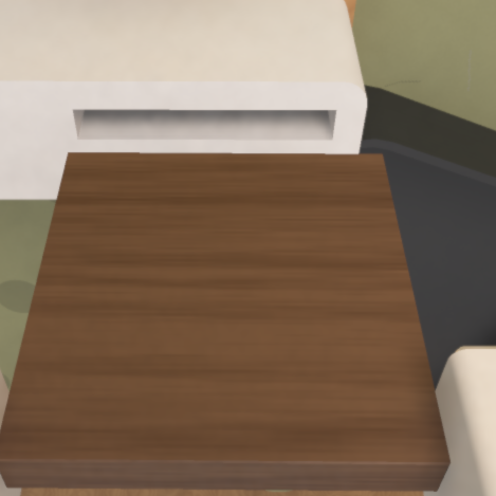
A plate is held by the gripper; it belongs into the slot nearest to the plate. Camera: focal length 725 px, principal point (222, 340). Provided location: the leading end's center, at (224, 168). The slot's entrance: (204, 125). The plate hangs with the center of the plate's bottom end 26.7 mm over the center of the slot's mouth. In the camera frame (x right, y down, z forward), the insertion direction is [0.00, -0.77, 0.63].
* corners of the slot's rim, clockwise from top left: (72, 109), (336, 110), (332, 140), (77, 139)
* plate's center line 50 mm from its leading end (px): (222, 410)
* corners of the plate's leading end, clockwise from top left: (68, 151), (382, 153), (375, 185), (74, 183)
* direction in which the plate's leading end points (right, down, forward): [0.01, -0.77, 0.64]
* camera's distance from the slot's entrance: 15.5 cm
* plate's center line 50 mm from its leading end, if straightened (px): (224, 413)
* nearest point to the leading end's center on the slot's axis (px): (202, 211)
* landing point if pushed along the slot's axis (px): (225, 83)

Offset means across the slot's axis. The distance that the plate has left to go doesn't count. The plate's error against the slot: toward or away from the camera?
Toward

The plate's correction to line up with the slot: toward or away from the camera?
Away

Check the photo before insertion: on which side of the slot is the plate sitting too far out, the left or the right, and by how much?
The right, 4 mm

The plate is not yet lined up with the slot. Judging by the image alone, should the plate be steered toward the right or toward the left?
Toward the left

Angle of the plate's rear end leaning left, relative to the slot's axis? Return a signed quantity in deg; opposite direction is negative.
0

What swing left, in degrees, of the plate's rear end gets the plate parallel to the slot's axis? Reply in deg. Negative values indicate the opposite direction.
0

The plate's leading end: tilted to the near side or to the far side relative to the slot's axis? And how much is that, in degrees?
far side, 1°
